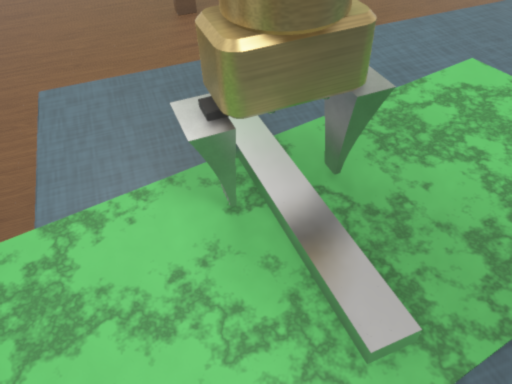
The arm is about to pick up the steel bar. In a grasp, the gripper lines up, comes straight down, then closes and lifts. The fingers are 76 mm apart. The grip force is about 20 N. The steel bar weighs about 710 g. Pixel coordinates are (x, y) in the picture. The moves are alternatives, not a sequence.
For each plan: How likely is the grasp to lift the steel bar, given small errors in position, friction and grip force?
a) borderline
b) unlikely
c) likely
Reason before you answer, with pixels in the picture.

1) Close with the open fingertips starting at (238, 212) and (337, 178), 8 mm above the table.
Way in: clear.
The fingers overlap it by 5 mm from their tips.
Width at the pads: 30 mm
Once gripped, the pads press on it head-on.
Weight: about 710 g
Center of mass: (290, 196), 0 mm horizontally from the middle of where it's gripped
The pads can hold that.
Answer: c

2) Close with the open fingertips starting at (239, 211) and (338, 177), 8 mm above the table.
Way in: clear.
The fingers overlap it by 4 mm from their tips.
Width at the pads: 29 mm
Once gripped, the pads press on it head-on.
Weight: about 710 g
Center of mass: (290, 196), 0 mm horizontally from the middle of where it's gripped
The pads can hold that.
Answer: c

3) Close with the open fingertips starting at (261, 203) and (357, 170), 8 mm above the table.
Way in: clear.
The fingers overlap it by 4 mm from their tips.
Width at the pads: 29 mm
Once gripped, the pads press on it head-on.
Weight: about 710 g
Center of mass: (290, 196), 1 mm horizontally from the middle of where it's gripped
The pads can hold that.
Answer: c
